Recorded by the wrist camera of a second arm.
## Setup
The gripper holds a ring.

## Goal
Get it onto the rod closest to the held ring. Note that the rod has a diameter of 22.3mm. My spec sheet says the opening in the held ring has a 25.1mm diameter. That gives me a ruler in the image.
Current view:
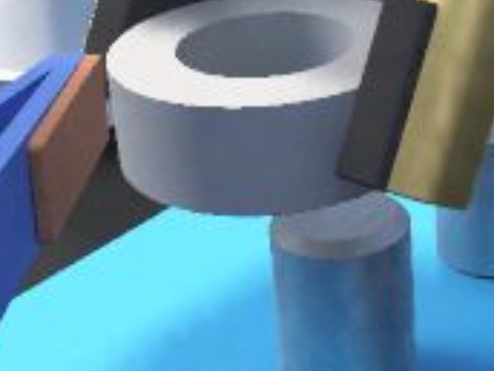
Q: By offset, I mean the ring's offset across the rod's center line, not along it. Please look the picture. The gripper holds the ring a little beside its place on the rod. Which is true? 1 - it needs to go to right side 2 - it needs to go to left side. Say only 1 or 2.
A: 1
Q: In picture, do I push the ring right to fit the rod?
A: Yes
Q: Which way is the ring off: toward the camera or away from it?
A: Toward the camera, 10 mm.
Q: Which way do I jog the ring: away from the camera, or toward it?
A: away
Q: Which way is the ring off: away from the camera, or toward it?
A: toward
